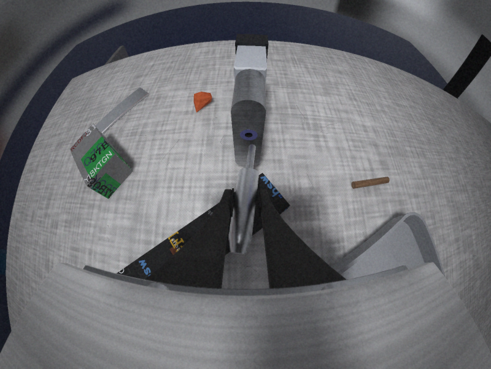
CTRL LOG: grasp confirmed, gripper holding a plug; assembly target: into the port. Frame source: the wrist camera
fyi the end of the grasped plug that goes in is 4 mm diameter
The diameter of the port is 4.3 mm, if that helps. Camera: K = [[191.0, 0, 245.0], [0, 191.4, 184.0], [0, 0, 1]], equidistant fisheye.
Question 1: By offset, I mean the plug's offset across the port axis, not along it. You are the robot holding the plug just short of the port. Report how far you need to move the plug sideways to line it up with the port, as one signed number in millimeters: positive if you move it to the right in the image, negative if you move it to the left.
-2.3 mm
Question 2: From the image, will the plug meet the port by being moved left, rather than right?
Yes
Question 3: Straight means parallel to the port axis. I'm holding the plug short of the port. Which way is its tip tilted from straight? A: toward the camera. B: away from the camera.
B
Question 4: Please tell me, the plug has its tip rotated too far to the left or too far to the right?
Too far to the right.
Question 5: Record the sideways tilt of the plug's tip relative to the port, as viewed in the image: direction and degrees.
Right, 4°
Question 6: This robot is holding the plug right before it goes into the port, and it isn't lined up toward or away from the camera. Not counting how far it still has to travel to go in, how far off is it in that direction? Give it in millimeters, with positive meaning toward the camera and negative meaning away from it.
-7.3 mm
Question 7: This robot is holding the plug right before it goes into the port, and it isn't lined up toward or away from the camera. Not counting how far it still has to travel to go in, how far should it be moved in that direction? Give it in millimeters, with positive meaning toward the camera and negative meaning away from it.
+7.3 mm
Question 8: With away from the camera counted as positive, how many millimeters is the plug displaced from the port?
7.3 mm
